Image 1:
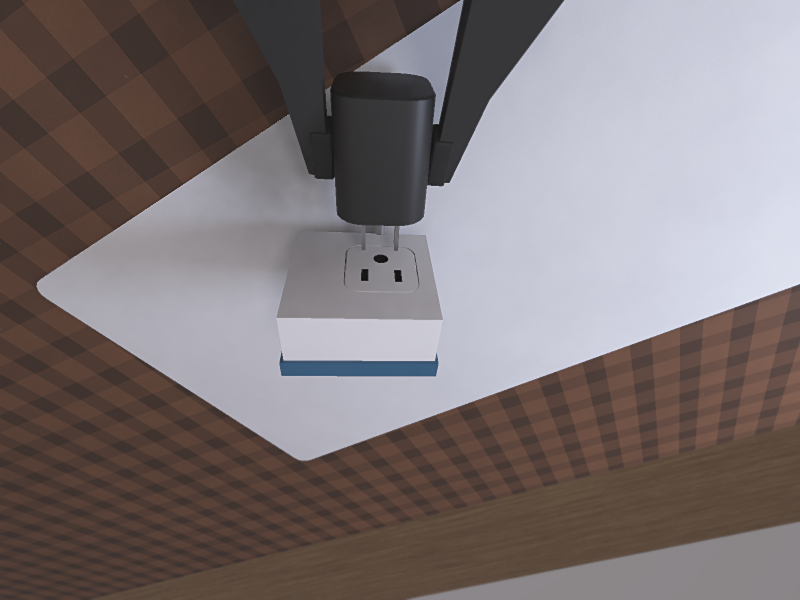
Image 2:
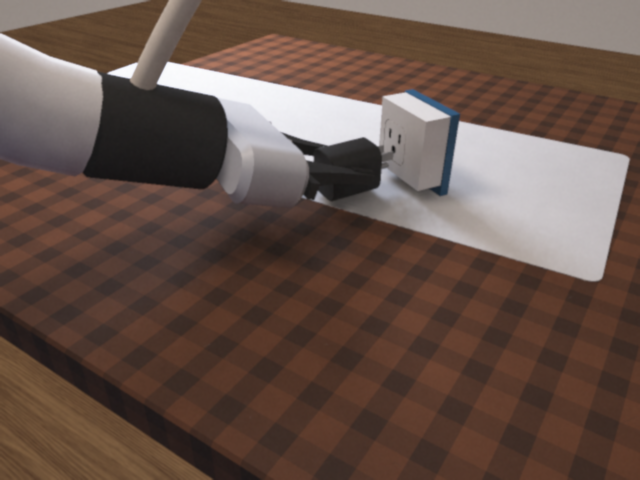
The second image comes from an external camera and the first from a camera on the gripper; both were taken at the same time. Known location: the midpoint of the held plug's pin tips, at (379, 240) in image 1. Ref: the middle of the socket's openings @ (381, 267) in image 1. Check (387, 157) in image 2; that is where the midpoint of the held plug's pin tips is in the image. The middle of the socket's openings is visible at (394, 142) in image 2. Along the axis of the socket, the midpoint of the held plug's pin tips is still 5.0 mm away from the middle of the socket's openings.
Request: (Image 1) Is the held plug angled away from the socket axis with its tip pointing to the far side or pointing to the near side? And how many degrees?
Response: Near side, 1 deg
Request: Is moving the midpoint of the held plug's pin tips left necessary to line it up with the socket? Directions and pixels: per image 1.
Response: No
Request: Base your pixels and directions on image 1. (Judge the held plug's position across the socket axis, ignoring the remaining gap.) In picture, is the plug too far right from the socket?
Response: No
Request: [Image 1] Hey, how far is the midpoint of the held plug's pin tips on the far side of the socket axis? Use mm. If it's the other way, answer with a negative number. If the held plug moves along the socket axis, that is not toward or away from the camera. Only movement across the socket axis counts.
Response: 12
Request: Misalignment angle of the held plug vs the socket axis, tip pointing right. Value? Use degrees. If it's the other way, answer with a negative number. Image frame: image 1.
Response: 1
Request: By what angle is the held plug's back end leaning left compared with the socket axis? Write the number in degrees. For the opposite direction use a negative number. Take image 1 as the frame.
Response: 1
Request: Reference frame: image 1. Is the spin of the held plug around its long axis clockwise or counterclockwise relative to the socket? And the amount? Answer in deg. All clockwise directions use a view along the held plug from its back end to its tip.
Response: Clockwise, 1 deg
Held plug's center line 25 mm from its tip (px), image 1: (380, 181)
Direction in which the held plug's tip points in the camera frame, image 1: [-0.05, 0.77, 0.63]
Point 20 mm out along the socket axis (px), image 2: (371, 147)
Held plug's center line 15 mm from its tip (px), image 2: (371, 162)
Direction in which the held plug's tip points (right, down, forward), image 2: [0.88, -0.28, 0.39]
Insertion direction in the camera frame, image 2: [0.89, -0.25, 0.39]
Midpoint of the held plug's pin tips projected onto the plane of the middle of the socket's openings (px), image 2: (393, 156)
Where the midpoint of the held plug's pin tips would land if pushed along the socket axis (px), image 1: (379, 250)
